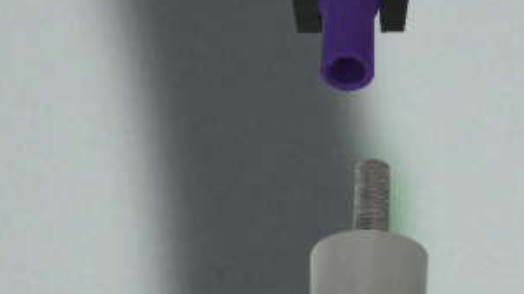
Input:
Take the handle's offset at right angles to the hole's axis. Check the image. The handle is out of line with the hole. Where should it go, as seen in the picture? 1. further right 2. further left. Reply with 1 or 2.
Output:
2

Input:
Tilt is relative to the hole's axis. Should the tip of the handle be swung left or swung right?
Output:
It should be swung left.

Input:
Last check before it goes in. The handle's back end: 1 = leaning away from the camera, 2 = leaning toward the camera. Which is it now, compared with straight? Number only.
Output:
1

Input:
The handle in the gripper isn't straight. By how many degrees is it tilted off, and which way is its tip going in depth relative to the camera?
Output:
3°, tip toward the camera

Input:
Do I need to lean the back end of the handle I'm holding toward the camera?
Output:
Yes.

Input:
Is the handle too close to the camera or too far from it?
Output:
Too far
